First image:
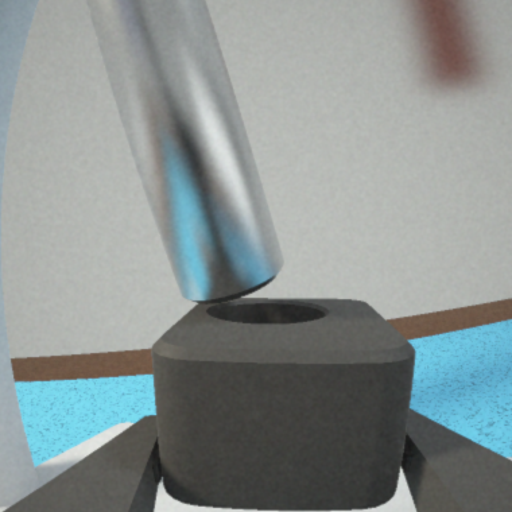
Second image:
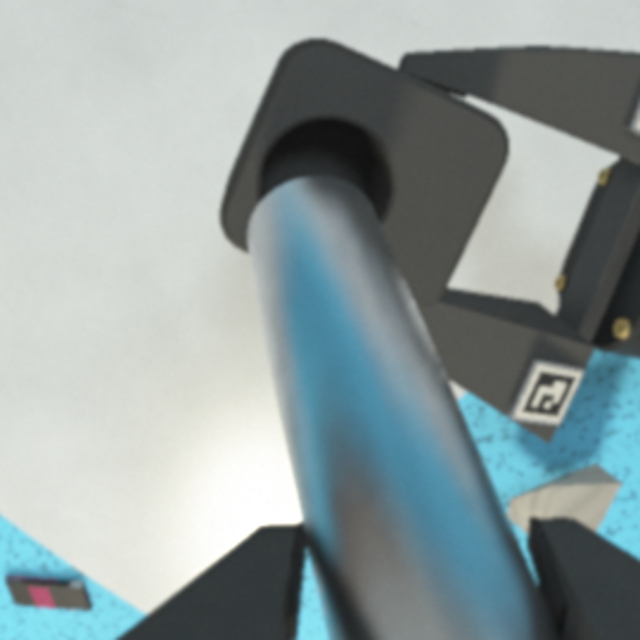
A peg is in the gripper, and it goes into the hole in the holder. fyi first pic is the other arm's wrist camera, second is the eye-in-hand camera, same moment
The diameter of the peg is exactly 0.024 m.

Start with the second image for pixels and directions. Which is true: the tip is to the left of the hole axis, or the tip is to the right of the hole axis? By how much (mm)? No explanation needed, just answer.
3.6 mm left
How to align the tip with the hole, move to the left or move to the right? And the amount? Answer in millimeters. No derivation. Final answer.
3.6 mm right
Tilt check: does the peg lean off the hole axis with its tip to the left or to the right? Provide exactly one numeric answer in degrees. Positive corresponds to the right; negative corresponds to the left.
-6
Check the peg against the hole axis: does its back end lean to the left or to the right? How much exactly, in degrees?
6° right
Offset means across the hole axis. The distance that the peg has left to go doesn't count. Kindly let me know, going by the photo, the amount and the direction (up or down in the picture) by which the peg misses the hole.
Down, 6.6 mm
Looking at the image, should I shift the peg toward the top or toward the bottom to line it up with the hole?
Shift it toward the top of the image.
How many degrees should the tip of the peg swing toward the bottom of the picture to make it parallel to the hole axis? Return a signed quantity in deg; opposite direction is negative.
+20
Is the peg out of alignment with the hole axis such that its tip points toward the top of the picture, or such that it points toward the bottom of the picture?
up
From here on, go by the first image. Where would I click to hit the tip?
(234, 282)
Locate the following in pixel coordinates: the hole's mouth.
(267, 310)
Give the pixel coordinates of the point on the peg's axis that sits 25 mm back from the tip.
(199, 174)
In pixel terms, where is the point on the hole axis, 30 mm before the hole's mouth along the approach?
(268, 173)
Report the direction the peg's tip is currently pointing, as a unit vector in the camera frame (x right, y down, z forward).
[0.28, 0.91, 0.31]
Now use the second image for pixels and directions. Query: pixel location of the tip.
(310, 227)
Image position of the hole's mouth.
(326, 185)
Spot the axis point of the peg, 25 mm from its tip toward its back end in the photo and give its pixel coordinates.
(337, 314)
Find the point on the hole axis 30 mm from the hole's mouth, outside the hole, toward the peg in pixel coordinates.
(343, 222)
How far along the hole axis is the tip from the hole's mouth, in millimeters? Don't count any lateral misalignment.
6.0 mm
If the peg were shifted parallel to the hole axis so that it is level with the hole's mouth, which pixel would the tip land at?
(308, 219)
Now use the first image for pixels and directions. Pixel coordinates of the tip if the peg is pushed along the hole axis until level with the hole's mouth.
(234, 309)
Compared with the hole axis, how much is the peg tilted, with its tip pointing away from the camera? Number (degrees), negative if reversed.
+13
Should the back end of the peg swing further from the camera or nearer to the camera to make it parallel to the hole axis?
further
